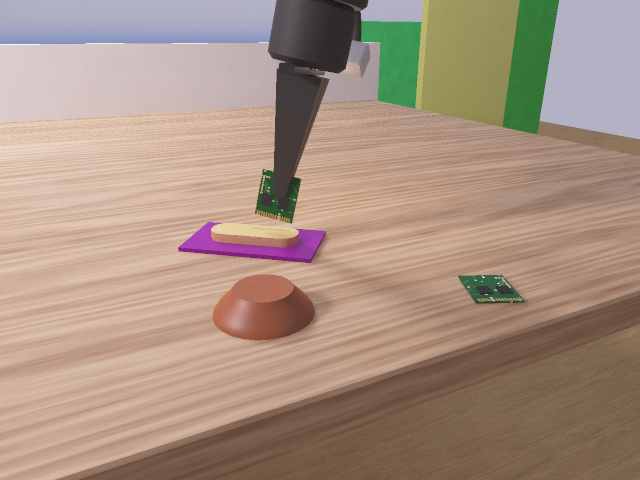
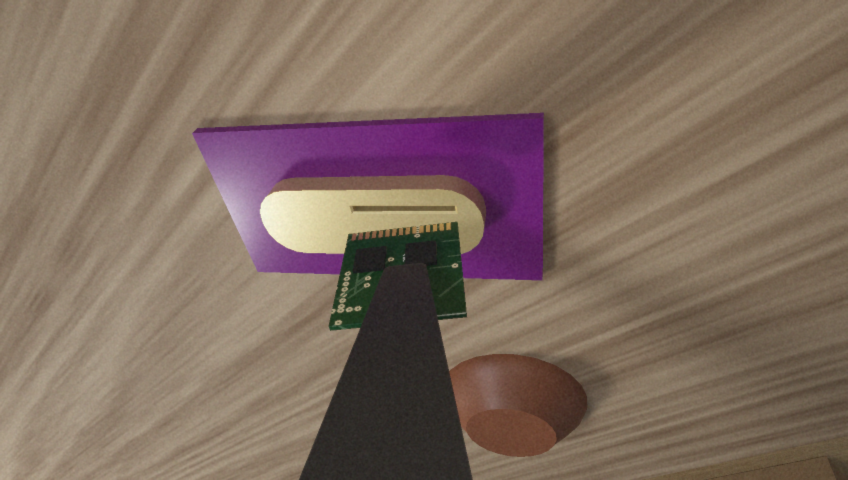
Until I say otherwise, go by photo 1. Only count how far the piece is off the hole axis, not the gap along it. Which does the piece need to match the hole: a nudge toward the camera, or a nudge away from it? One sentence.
It needs a nudge away from the camera.

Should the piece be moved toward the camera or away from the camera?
away from the camera

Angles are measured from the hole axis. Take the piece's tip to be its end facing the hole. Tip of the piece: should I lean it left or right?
Right.

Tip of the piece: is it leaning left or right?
Left.

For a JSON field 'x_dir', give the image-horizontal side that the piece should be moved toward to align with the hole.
left

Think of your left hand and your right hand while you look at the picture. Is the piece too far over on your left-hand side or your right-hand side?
It's too far over on the right-hand side.

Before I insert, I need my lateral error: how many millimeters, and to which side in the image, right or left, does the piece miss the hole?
2.3 mm, right
